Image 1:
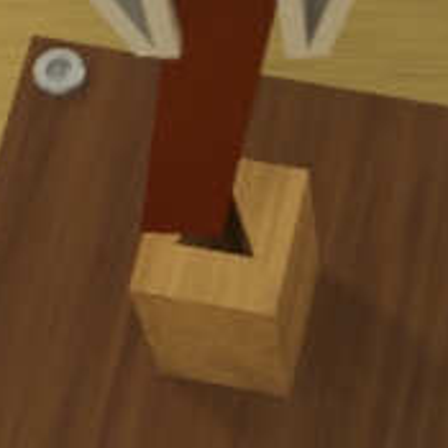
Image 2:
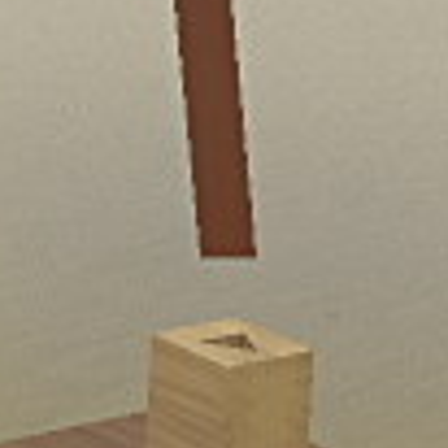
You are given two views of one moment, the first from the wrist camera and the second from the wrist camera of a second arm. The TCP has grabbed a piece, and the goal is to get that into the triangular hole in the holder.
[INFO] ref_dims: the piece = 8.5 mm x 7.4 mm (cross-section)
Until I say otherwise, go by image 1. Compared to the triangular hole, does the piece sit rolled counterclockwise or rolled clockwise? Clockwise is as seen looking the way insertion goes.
counterclockwise

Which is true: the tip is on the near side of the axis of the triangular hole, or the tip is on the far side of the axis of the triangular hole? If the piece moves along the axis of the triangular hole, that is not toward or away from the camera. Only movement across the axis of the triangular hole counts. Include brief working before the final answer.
Image 1: tip at (181,213), triangular hole at (219,229)
Image 2: tip at (231,252), triangular hole at (232,341)
Let g be the gap along the axis, d the offset away from image 1's camera, and s the offset to the right in image 1
s ≈ -3.6 mm
In image 1 it looks 2.6 mm out along the axis: 0.4 g + 0.92 d + 0.02 s = 2.6
In image 2 it looks 13.1 mm out along the axis: 0.95 g - 0.12 d - 0.28 s = 13.1
Solving: g = 12.4 mm, d = -2.5 mm
Answer: near side

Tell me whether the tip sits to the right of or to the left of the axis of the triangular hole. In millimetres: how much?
left, 3.6 mm

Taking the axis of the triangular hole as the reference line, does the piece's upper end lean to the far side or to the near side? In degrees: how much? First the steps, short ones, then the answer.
Tip at (181,213)
30 mm back along its center line: (202,98)
If it were straight, that would be at (145,81)
The difference has a component of 27.8 px to the near side
At about 9.75 px/mm, that's 27.8 / 9.75 = 2.9 mm
Its upper end leans asin(2.9 / 30) = 6° that way, so its tip points to the far side
Answer: near side, 6°

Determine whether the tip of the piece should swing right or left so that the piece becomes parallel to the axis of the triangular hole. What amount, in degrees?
right, 9°

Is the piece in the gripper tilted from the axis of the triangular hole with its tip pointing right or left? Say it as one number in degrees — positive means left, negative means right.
9
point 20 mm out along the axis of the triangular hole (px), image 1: (201,152)
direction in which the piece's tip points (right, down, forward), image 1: [-0.17, 0.32, 0.93]
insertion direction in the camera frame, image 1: [0.00, 0.38, 0.93]
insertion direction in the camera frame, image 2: [-0.05, 0.98, 0.17]
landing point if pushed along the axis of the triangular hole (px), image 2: (226,332)
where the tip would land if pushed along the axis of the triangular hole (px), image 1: (194,257)
